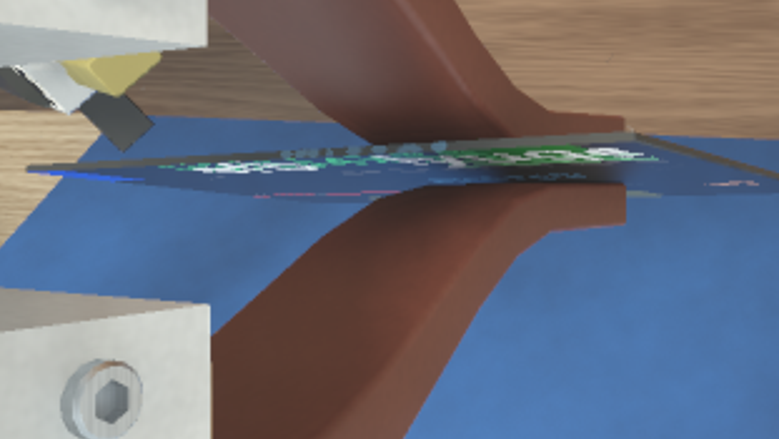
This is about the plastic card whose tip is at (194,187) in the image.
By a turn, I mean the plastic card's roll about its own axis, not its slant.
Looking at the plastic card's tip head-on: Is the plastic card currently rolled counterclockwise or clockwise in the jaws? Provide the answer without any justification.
counterclockwise
